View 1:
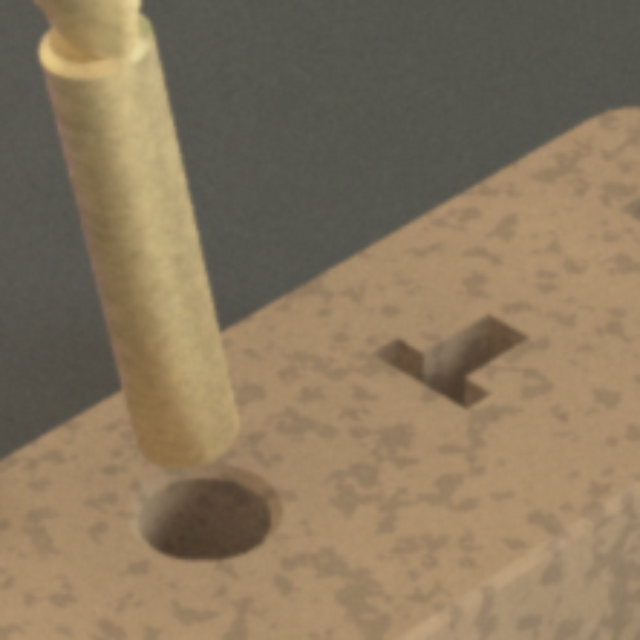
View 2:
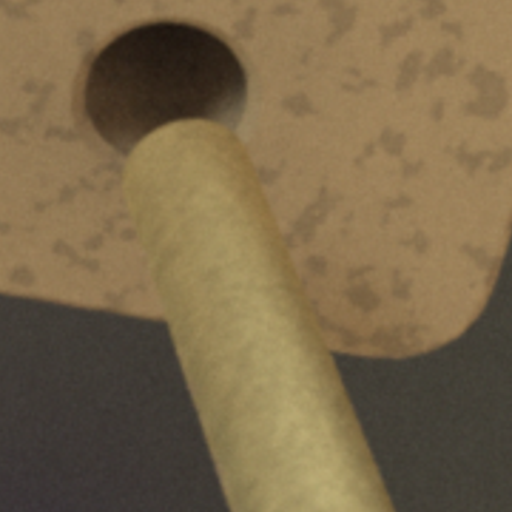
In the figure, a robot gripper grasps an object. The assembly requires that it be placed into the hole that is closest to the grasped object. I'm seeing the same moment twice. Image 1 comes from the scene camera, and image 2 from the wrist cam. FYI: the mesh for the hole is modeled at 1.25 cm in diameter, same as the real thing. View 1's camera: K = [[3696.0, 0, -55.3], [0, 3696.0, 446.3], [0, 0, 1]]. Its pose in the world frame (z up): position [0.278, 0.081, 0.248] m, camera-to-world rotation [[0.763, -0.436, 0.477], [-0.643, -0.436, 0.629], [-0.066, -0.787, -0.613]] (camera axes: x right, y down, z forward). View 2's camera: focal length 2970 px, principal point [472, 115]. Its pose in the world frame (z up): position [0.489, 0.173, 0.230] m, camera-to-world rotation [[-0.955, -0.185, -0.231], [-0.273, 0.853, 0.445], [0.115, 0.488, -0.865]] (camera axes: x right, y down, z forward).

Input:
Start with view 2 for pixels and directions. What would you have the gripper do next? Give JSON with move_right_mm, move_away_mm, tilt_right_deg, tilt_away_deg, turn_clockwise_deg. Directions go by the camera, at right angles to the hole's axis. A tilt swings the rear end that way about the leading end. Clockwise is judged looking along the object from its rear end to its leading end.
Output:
{"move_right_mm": -1.0, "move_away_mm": -0.8, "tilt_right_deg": -10, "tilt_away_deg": -4, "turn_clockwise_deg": 0}
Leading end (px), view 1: [188, 438]
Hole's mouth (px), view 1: [204, 511]
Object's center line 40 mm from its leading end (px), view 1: [110, 105]
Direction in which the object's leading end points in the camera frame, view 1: [0.21, 0.70, 0.68]
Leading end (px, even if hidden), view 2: [184, 167]
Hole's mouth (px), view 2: [166, 100]
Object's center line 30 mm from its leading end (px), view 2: [275, 413]
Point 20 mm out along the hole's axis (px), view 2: [174, 237]
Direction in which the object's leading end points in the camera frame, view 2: [-0.28, -0.53, 0.80]
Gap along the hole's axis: 9.0 mm
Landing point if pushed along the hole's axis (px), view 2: [180, 108]
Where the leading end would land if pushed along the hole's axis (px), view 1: [191, 514]
